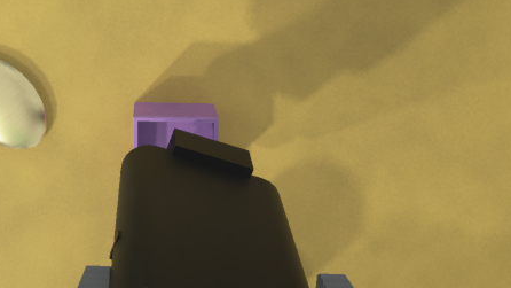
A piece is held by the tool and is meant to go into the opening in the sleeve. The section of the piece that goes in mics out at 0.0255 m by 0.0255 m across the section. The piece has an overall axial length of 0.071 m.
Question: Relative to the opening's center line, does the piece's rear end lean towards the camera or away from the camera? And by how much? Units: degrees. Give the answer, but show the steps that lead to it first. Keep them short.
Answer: If it were straight, the piece would be seen about 21° from end-on
It's seen about 32° from end-on
Its rear end leans 32 - 21 = 11° away from the camera, so its tip points towards the camera
Answer: away, 11°

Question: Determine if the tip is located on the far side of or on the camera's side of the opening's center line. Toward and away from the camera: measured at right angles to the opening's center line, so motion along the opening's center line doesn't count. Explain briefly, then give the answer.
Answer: Tip at [198, 169], opening at [175, 159]
Gap along the axis ≈ 9.5 mm
Pushed straight in, it lands at [196, 159]
Its miss has a component of 3.6 px away from the camera
Scale that way ≈ 2.81 px/mm
Offset = 3.6 / 2.81 = 1.3 mm
Answer: far side

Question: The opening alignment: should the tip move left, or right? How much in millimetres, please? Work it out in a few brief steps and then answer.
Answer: Tip at [198, 169], opening at [175, 159]
Gap along the axis ≈ 9.5 mm
Pushed straight in, it lands at [196, 159]
Its miss has a component of 21.0 px right
Scale that way ≈ 2.89 px/mm
Offset = 21.0 / 2.89 = 7.3 mm
Answer: left, 7.3 mm

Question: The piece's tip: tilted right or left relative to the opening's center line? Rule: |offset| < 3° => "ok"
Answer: ok

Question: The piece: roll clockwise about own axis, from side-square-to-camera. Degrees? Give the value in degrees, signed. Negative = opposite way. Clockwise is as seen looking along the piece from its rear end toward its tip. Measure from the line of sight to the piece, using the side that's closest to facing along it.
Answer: 25

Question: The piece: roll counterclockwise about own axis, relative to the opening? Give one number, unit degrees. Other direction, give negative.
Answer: -17

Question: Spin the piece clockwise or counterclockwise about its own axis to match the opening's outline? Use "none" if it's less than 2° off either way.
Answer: counterclockwise
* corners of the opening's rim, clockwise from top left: [137, 121], [214, 122], [212, 197], [136, 194]
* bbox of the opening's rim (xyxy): [136, 121, 214, 197]
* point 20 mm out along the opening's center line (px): [177, 181]
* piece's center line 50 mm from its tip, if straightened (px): [212, 241]
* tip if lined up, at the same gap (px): [176, 169]
